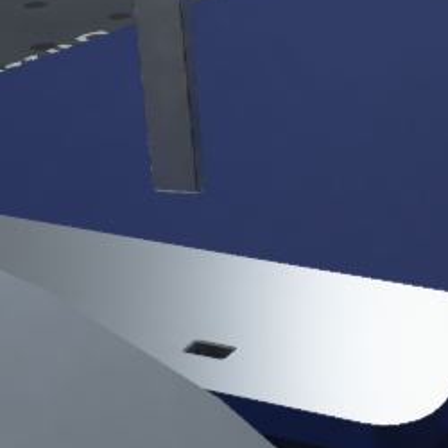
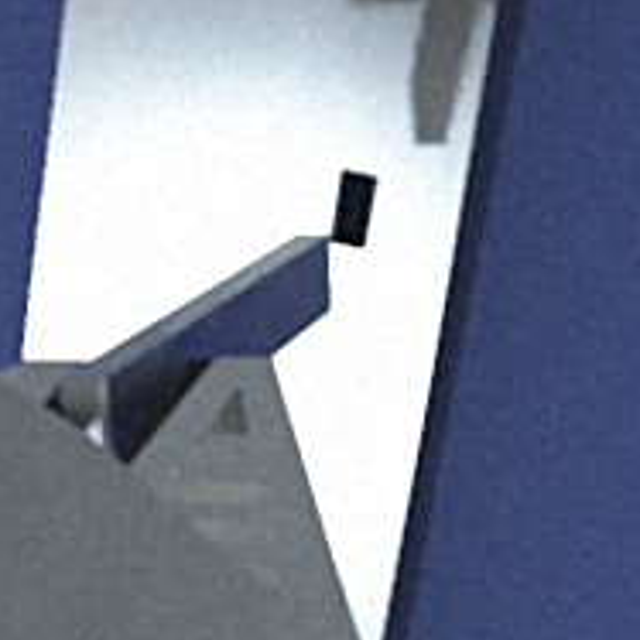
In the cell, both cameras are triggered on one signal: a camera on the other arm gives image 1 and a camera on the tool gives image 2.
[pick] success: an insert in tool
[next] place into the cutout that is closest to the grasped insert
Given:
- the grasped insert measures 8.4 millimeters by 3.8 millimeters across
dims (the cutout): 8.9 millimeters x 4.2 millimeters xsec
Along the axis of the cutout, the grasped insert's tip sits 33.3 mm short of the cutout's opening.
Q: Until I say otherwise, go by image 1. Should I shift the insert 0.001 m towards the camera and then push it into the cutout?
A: No. That move goes the wrong way. Swing the insert's rear end 5° left and 8° towards the camera, pivoting on its tip. Twist it 12° clockwise, as seen from its rear end. Move the insert 0.001 m away from the camera. Then push it straight in.
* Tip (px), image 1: (179, 190)
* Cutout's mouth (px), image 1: (209, 349)
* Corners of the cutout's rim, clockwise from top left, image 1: (183, 350), (196, 340), (235, 348), (222, 358)
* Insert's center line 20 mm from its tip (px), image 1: (168, 76)
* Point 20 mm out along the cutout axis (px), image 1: (192, 255)
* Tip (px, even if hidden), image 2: (316, 271)
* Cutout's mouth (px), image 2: (353, 209)
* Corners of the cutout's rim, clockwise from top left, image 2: (341, 170), (376, 177), (364, 248), (330, 241)
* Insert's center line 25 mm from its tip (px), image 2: (227, 333)
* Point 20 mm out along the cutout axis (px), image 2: (328, 245)
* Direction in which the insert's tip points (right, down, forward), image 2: [0.17, -0.29, 0.94]
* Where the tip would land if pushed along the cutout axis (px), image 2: (359, 207)
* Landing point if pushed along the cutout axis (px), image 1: (209, 351)
